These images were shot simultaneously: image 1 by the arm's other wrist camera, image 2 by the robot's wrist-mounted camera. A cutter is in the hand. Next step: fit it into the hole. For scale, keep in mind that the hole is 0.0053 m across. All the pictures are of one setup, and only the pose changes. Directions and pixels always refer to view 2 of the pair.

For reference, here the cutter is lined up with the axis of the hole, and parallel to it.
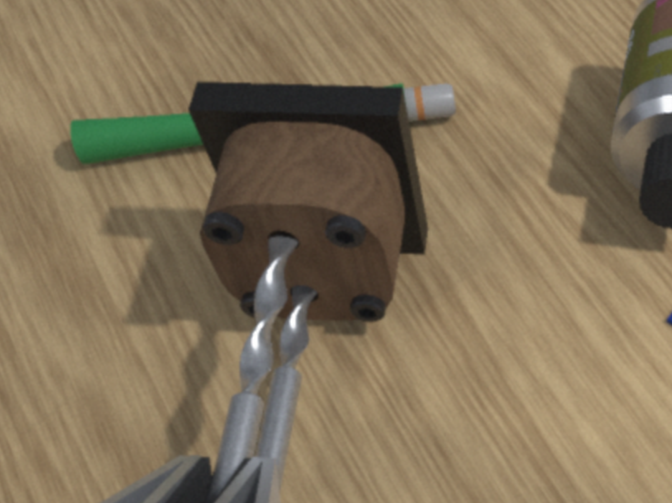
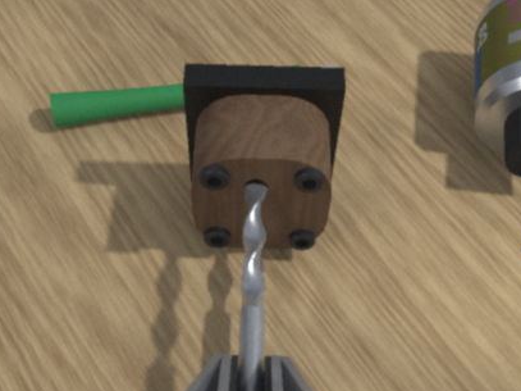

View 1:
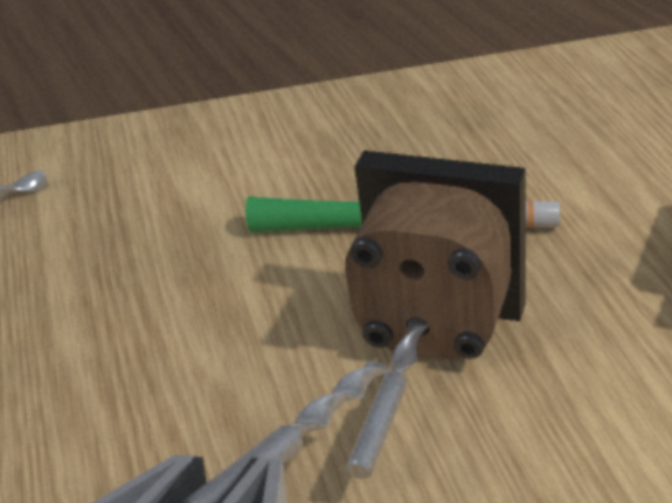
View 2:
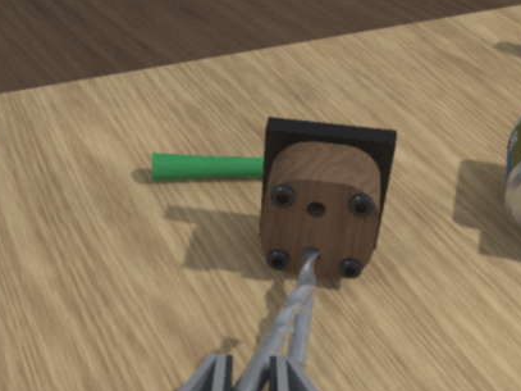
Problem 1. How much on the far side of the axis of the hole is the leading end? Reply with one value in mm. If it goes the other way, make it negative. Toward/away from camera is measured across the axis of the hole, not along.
3.6
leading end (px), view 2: [306, 285]
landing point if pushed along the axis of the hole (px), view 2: [315, 220]
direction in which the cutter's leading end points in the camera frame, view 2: [0.27, -0.40, 0.87]

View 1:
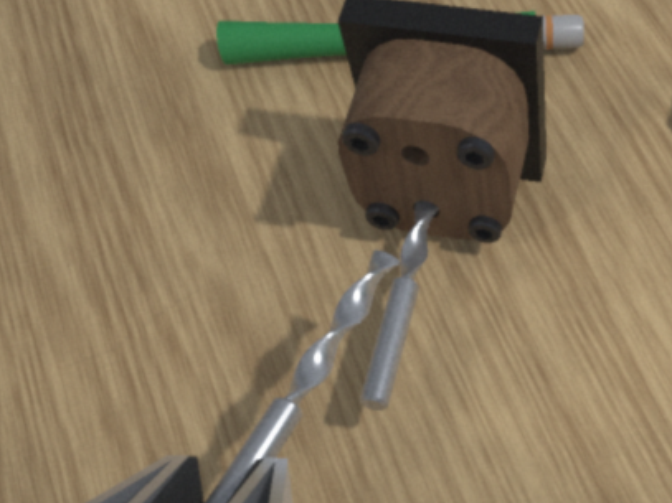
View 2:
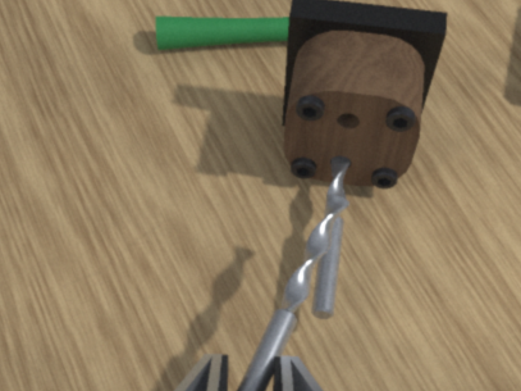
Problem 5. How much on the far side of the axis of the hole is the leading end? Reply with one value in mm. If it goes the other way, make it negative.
0.0
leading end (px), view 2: [339, 199]
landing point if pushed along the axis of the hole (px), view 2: [348, 121]
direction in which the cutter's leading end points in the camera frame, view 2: [0.39, -0.80, 0.45]
